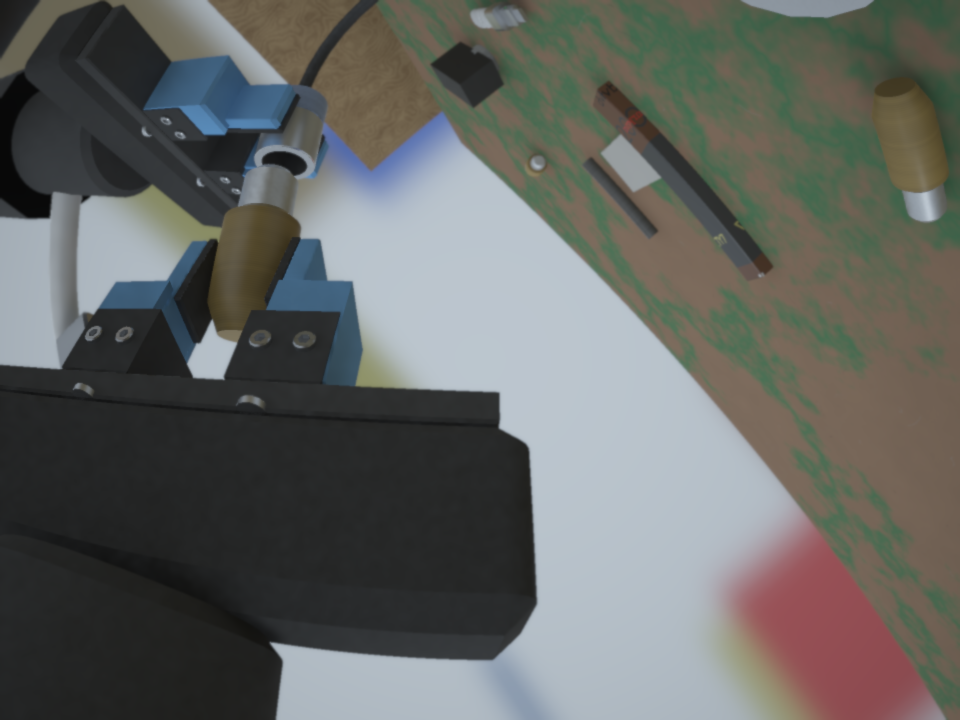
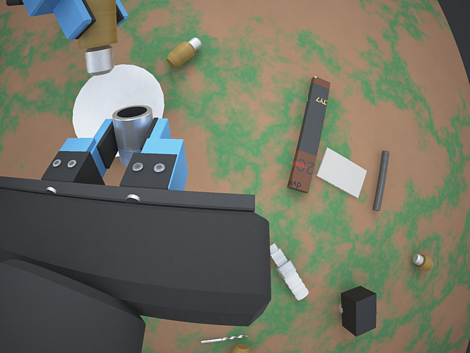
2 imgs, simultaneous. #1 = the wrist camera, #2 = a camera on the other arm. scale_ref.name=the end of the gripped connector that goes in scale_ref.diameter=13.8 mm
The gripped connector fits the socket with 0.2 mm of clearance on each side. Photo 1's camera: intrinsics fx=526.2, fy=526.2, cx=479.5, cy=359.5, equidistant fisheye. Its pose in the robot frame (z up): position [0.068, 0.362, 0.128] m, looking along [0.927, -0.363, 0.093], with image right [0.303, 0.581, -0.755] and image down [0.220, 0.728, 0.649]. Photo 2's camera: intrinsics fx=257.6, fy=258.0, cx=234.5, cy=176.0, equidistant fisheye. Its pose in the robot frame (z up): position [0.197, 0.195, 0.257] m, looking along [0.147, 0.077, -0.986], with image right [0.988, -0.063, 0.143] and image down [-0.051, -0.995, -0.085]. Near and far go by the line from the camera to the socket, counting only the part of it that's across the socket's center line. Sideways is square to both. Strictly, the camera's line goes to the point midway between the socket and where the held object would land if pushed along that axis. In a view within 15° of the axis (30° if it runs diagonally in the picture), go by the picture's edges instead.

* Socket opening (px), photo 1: (284, 163)
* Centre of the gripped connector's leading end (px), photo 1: (273, 174)
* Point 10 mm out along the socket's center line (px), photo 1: (278, 192)
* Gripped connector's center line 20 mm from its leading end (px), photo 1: (258, 247)
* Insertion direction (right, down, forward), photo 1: [0.03, -0.97, 0.22]
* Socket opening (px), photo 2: (131, 111)
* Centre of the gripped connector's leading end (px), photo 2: (101, 73)
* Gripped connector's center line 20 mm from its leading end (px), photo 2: (97, 33)
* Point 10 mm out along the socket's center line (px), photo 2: (129, 90)
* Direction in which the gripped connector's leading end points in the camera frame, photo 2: [-0.04, 0.82, 0.57]
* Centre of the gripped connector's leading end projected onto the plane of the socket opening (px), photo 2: (105, 105)
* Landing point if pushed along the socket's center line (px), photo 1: (286, 121)
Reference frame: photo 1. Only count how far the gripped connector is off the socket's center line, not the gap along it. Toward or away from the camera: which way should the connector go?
Away from the camera
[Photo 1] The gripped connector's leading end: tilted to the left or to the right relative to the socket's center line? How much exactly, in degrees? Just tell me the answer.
0 degrees
